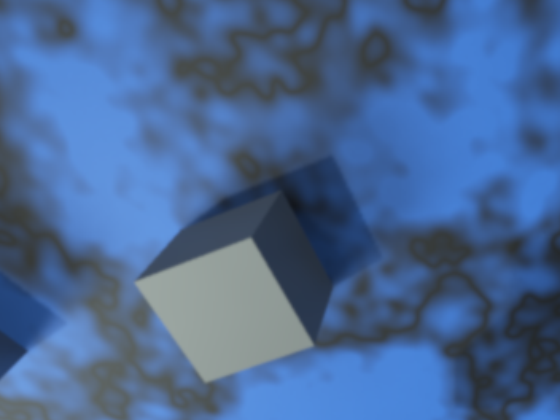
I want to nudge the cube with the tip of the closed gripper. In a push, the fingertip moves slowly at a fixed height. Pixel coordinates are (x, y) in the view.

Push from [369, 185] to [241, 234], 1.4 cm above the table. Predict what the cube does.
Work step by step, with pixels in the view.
In the view, it goes mostly left.
The center of mass is at [244, 284]. Projected to the push's height, it's at [241, 288].
The push's line passes above the center of mass.
Pushing left, above the center of mass, turns it counterclockwise.
Answer: It slides, and turns counterclockwise by about 30° (seen from above).
